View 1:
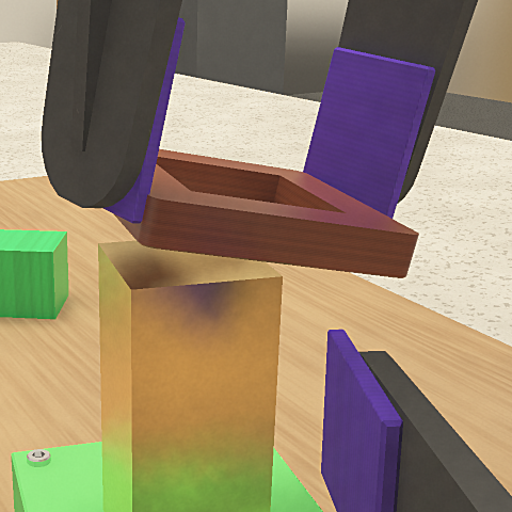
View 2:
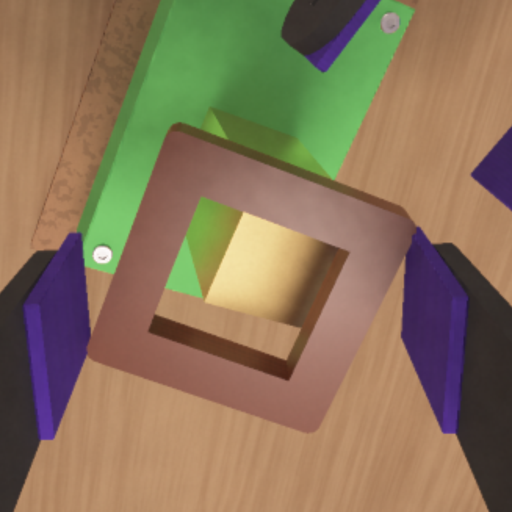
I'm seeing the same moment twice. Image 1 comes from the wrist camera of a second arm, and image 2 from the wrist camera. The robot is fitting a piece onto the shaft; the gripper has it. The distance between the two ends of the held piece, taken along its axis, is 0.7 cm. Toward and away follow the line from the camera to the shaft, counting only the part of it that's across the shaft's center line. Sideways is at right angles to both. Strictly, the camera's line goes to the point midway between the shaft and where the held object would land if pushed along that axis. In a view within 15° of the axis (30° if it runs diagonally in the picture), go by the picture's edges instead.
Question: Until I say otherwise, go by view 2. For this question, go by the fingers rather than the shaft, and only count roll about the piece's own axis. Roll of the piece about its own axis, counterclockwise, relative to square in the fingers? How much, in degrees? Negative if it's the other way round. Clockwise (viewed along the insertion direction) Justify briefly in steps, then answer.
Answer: Across its leading end, its midline runs from (129,233) to (358,316)
Square in the fingers, that would run from (123,277) to (369,273)
So it's rolled about 23° clockwise
So: -23

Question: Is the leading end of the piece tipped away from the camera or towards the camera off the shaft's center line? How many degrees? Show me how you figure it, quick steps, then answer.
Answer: Leading end at (246,275)
10 mm back along its center line: (247,299)
If it were straight, that would be at (258,303)
The difference has a component of 7.5 px towards the camera
At about 5.0 px/mm, that's 7.5 / 5.0 = 1.5 mm
Its back end leans asin(1.5 / 10) = 9° that way, so its leading end points away from the camera
So: away, 9 degrees

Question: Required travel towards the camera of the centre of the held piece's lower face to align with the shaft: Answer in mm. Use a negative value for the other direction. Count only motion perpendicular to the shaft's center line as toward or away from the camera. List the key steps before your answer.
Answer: View 2: leading end at (246,275), shaft at (288,263)
View 1: leading end at (230,223), shaft at (185,258)
Let g be the gap along the axis, d the offset away from view 2's camera, and s the offset to the right in view 2
s ≈ -8.0 mm
In view 2 it looks -1.7 mm out along the axis: 0.52 g + 0.85 d + 0.05 s = -1.7
In view 1 it looks 6.2 mm out along the axis: 0.95 g + 0.14 d - 0.28 s = 6.2
Solving: g = 4.8 mm, d = -4.5 mm
So: -4.5

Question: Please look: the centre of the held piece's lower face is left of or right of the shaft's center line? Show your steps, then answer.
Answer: Leading end at (246,275), shaft at (288,263)
Gap along the axis ≈ 4.9 mm
Pushed straight on, it lands at (241,263)
Its miss has a component of 42.0 px left
Scale that way ≈ 5.26 px/mm
Offset = 42.0 / 5.26 = 8.0 mm
So: left

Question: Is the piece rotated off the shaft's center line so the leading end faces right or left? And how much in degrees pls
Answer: right, 8 degrees

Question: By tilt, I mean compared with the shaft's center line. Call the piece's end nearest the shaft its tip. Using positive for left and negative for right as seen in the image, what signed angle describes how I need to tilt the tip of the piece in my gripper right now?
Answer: 8°
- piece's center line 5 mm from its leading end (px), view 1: (237,195)
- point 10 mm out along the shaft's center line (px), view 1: (186,201)
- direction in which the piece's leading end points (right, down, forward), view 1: [-0.19, 0.94, 0.30]
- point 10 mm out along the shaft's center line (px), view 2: (302,289)
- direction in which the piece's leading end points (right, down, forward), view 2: [0.00, -0.30, 0.95]
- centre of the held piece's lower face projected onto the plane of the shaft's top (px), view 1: (229,250)

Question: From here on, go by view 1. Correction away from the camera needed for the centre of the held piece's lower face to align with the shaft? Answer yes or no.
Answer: no

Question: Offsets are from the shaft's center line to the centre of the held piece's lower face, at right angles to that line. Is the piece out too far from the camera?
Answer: Yes
